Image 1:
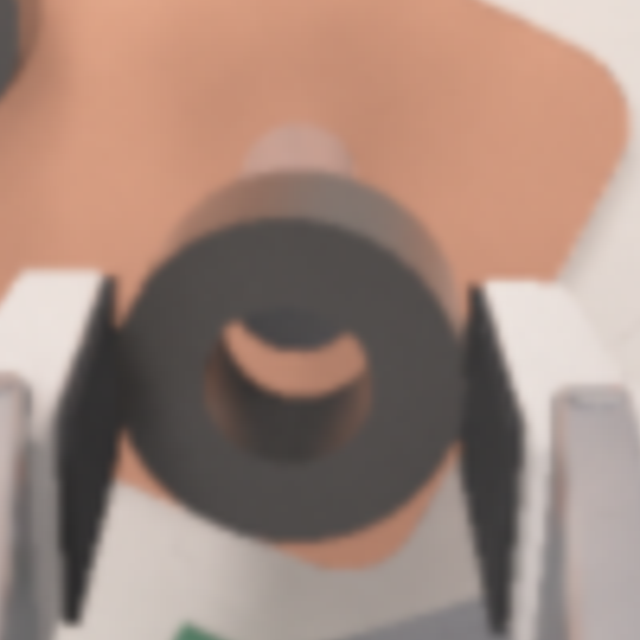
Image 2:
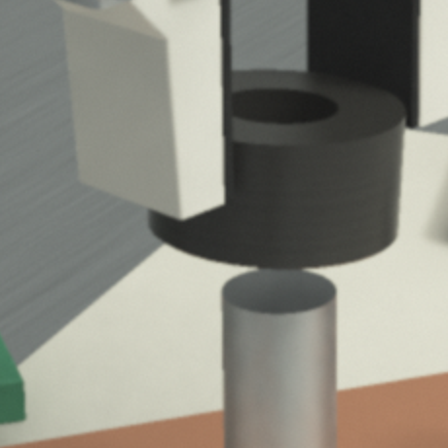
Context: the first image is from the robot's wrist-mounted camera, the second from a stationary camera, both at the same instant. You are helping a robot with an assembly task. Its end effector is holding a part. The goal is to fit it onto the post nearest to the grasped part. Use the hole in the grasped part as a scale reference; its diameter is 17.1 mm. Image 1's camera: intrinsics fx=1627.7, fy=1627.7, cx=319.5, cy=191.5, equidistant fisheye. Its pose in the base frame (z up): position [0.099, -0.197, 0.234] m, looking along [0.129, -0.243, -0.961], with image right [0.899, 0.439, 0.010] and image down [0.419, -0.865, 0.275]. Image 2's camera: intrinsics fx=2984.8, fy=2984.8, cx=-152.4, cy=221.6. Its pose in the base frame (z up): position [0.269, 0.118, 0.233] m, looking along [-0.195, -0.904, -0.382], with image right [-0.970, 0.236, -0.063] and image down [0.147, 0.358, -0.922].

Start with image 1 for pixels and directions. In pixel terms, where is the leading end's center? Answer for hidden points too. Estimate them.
(301, 324)

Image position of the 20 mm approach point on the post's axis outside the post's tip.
(297, 350)

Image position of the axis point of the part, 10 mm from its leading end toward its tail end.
(293, 357)

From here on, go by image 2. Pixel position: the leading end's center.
(272, 226)

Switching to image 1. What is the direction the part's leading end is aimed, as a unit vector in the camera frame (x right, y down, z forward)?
[0.07, -0.27, 0.96]

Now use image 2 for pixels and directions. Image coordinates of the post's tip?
(278, 290)

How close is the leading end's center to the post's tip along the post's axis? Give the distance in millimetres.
10.0 mm

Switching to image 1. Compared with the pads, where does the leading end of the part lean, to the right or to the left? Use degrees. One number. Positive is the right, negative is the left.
+4

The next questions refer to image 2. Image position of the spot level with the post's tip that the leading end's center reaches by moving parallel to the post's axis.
(272, 289)

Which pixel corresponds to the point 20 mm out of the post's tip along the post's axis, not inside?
(277, 162)

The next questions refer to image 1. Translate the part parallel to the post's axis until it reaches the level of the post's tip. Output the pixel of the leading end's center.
(301, 293)

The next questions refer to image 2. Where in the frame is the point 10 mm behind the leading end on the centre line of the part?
(275, 160)

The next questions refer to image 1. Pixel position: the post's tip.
(297, 287)

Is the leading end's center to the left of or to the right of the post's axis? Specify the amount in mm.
0.4 mm right

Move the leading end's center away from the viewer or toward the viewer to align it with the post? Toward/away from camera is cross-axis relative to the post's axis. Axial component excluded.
Toward

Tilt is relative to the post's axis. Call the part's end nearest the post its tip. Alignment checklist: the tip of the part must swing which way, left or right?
left

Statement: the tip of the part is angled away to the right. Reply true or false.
true
